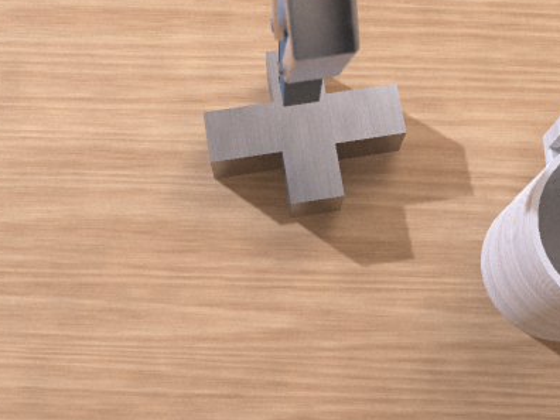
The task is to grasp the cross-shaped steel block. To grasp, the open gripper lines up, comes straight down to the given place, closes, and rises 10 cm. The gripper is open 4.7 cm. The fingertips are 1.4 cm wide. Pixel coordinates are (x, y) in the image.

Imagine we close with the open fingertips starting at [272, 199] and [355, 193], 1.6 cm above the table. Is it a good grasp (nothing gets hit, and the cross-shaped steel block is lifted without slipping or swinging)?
No.
